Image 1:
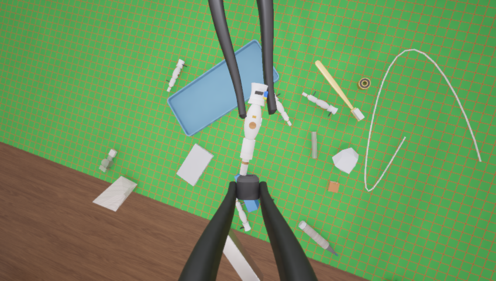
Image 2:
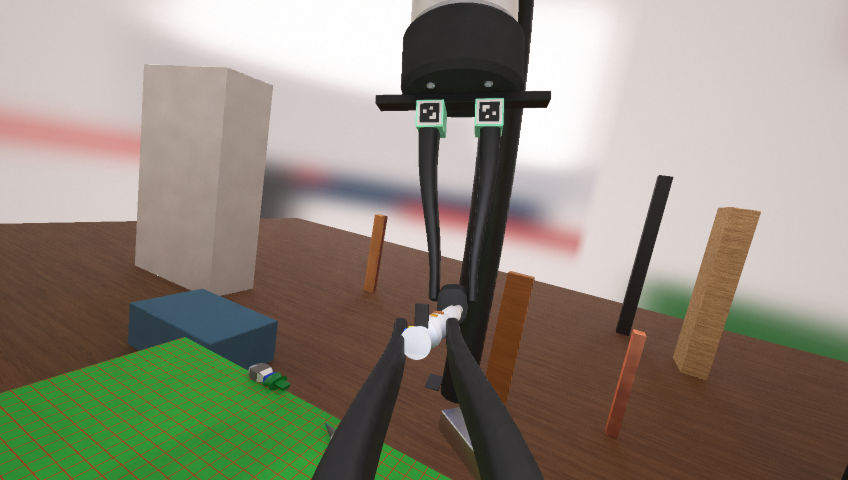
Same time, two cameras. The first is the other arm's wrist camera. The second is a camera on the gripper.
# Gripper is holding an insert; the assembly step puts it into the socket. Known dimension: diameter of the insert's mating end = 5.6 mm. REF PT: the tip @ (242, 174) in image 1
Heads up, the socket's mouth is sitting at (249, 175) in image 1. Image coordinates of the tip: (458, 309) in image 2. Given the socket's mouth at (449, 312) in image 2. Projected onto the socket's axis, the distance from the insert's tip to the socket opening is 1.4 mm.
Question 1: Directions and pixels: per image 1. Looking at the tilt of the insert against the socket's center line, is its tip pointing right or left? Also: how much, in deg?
11° left
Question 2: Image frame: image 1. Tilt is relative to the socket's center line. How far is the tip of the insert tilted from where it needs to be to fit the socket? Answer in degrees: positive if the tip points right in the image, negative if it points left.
-11°
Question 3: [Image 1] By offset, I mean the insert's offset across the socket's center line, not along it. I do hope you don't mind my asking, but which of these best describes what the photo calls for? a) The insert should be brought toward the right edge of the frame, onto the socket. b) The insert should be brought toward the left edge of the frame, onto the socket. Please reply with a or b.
a
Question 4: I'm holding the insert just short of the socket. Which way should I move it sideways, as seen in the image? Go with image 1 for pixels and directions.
Right.
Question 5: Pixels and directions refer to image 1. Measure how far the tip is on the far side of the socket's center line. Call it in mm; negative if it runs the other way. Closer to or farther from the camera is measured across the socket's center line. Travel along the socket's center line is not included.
-2.2
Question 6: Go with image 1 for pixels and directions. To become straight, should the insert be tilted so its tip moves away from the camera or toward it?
It should be tilted so its tip moves toward the camera.
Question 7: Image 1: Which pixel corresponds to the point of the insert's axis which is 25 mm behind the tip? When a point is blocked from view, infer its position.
(248, 144)
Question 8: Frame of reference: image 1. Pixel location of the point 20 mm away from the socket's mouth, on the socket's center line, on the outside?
(249, 151)
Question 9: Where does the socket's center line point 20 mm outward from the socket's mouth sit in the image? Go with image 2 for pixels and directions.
(446, 322)
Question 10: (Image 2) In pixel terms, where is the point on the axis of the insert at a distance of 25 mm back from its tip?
(446, 318)
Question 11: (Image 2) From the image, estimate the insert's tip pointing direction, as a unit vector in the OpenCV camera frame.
[0.33, -0.01, 0.94]
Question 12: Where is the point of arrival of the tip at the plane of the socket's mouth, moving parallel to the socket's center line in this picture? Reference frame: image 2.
(458, 308)
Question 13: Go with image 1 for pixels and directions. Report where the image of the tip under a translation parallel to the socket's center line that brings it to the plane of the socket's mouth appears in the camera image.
(242, 176)
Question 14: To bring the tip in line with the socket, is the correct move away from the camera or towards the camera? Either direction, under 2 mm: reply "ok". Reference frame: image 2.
away
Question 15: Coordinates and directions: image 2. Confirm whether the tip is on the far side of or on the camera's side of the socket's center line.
camera's side
